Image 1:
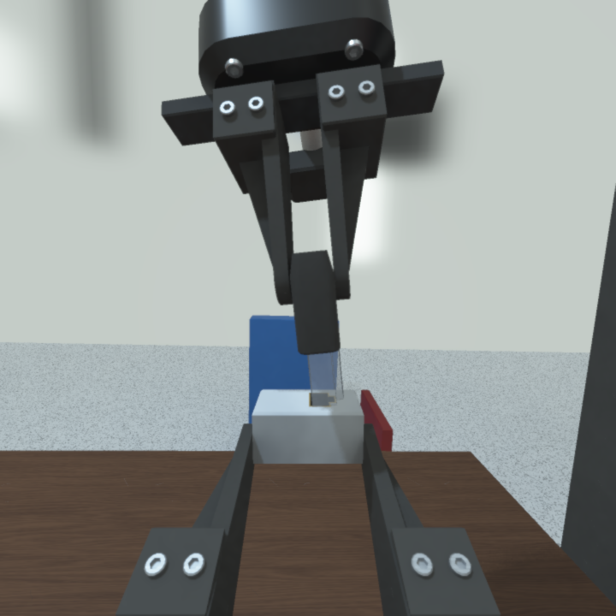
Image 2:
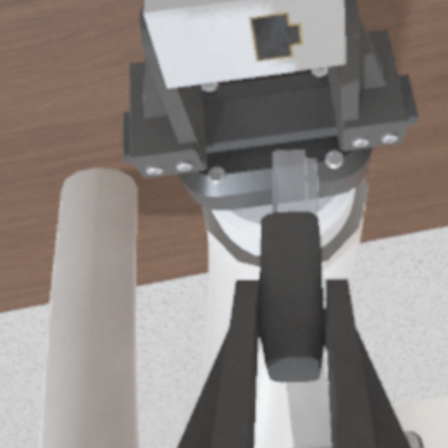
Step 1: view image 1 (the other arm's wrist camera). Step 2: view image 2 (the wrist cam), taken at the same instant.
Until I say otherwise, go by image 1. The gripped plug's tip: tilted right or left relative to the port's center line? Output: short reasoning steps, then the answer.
Tip at [324, 398]
30 mm back along its center line: [313, 293]
If it were straight, that would be at [324, 293]
The difference has a component of 11.0 px left
At about 3.66 px/mm, that's 11.0 / 3.66 = 3.0 mm
Its tail end leans asin(3.0 / 30) = 6° that way, so its tip points right
Final answer: right
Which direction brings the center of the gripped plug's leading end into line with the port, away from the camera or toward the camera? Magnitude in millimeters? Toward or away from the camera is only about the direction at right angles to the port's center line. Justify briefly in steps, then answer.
Image 1: tip at [324, 398], port at [319, 399]
Image 2: tip at [290, 165], port at [271, 37]
Let g be the gap along the axis, d the offset away from image 1's camera, and s the offset to the right in image 1
s ≈ 1.5 mm
In image 1 it looks 0.4 mm out along the axis: 0.92 g + 0.39 d = 0.4
In image 2 it looks 27.6 mm out along the axis: 0.71 g - 0.71 d + 0.02 s = 27.6
Solving: g = 11.9 mm, d = -27.0 mm
Final answer: away, 27.0 mm
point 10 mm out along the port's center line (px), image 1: [319, 373]
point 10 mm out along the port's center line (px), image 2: [276, 75]
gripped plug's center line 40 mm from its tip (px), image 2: [292, 362]
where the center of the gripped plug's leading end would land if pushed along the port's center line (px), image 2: [285, 121]
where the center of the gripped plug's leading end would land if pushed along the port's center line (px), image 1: [323, 437]
